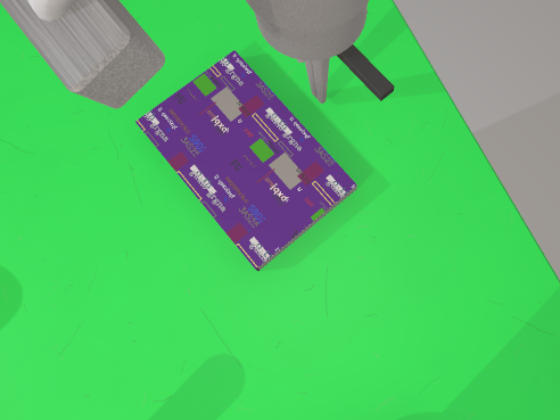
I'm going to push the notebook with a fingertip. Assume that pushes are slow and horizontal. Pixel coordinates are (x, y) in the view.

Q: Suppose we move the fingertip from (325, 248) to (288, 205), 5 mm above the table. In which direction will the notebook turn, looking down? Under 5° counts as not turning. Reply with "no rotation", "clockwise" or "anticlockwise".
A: no rotation
